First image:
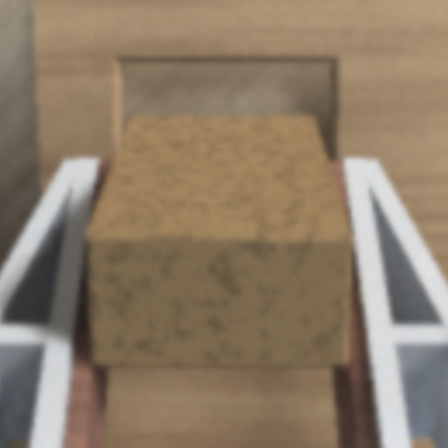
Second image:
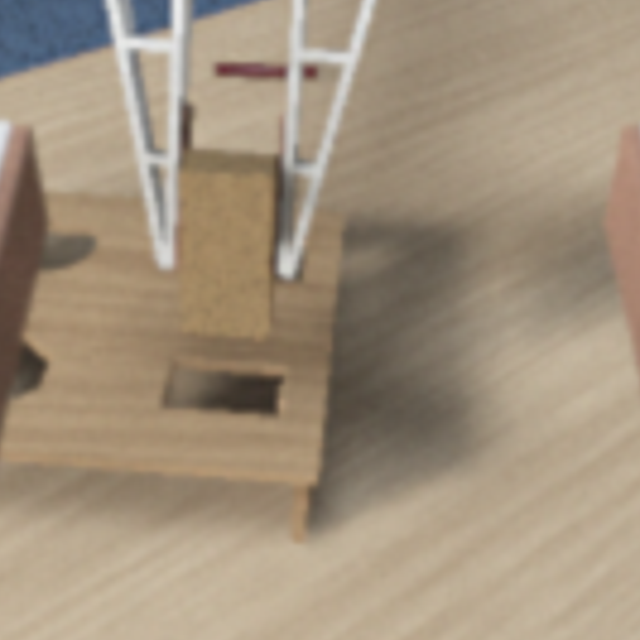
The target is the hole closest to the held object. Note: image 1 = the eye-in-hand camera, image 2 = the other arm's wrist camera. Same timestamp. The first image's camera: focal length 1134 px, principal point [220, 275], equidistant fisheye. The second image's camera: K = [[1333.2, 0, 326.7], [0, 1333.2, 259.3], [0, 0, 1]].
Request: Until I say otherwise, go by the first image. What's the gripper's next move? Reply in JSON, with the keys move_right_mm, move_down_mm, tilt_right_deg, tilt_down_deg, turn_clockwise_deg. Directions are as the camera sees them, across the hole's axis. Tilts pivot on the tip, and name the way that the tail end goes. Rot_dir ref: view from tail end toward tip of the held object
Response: {"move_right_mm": 0.5, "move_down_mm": 1.1, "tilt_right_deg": 0, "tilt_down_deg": 0, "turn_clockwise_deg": 0}
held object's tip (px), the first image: [222, 162]
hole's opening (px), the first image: [226, 131]
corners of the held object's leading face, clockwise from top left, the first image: [131, 114], [312, 115], [310, 208], [133, 208]
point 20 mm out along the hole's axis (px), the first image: [226, 179]
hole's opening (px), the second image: [225, 386]
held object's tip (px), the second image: [227, 322]
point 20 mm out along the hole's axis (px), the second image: [225, 309]
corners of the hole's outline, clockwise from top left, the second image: [175, 359], [284, 367], [277, 413], [163, 405]
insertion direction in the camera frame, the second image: [-0.05, 0.84, 0.54]
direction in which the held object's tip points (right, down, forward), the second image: [-0.05, 0.84, 0.55]
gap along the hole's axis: 18 mm
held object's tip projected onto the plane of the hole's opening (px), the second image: [227, 389]
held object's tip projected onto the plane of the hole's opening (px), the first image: [222, 122]
